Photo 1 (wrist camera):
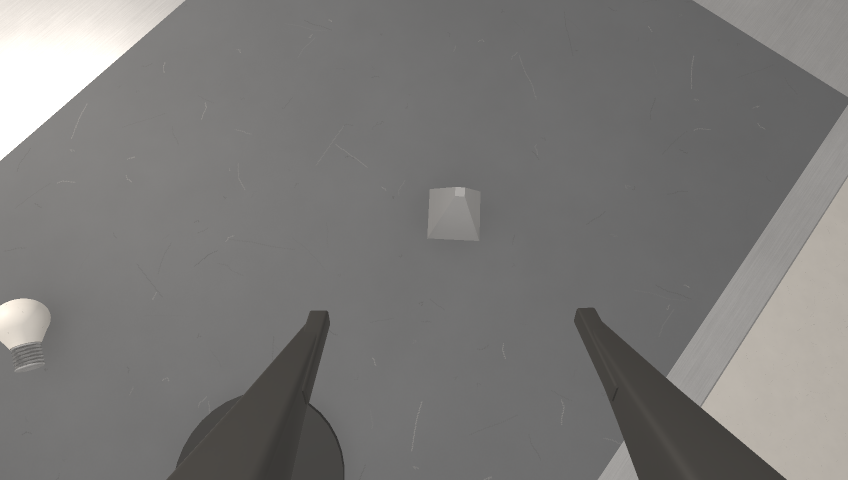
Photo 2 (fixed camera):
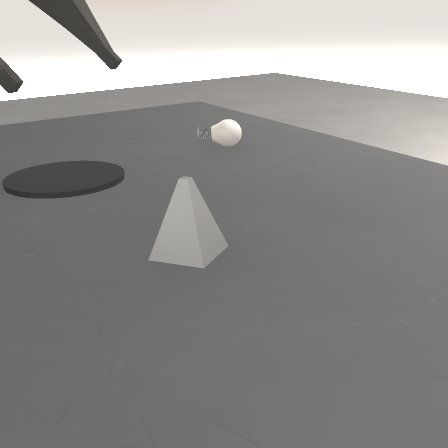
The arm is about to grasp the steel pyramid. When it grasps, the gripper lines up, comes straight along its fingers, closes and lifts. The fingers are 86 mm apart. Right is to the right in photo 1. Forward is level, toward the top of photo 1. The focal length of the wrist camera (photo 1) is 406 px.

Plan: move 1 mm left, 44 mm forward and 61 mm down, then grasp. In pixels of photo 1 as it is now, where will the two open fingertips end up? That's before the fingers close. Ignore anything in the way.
(358, 236) and (522, 234)

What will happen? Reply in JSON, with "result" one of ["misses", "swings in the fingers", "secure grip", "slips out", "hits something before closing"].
{"result": "misses"}
